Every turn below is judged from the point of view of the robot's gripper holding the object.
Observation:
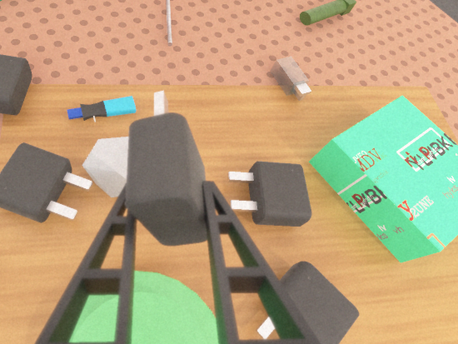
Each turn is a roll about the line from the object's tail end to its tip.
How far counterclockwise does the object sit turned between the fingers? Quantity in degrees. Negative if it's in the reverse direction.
18
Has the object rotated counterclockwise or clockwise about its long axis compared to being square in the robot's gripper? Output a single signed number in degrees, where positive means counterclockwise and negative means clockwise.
18
